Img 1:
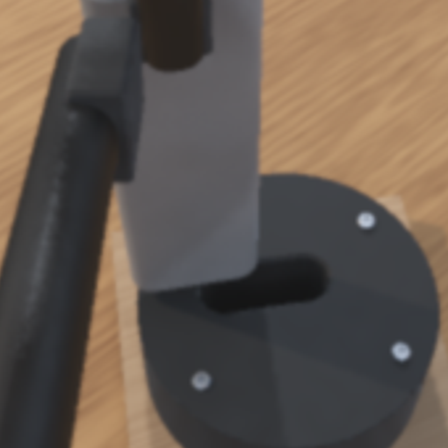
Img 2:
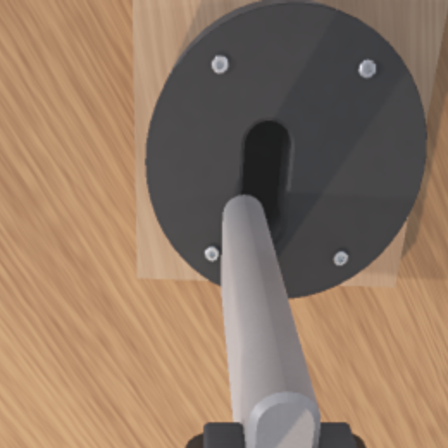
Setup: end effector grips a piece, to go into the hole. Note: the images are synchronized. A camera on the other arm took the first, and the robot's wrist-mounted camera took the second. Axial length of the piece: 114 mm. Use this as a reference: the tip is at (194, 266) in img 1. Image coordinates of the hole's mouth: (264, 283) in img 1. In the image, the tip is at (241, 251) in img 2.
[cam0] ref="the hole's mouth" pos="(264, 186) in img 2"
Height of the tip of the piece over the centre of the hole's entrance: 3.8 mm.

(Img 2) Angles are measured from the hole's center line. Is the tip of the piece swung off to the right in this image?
No.
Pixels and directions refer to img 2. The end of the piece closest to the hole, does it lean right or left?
It leans left.
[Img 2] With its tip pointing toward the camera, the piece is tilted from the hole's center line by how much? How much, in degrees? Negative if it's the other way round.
1
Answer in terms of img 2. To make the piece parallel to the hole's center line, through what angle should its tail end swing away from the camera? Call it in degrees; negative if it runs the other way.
-1
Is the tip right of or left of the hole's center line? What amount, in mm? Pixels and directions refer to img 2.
Left, 9 mm
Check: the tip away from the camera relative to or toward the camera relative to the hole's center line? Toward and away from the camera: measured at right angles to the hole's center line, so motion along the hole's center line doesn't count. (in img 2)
Away
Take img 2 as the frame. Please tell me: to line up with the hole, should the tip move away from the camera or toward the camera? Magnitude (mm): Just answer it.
Toward, 16 mm
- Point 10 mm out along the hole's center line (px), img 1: (265, 264)
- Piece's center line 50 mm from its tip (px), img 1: (186, 163)
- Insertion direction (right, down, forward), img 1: [-0.01, 0.63, 0.77]
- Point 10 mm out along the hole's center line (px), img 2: (266, 195)
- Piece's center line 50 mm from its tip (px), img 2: (253, 322)
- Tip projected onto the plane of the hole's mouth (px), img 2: (241, 247)
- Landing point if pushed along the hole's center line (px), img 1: (194, 273)
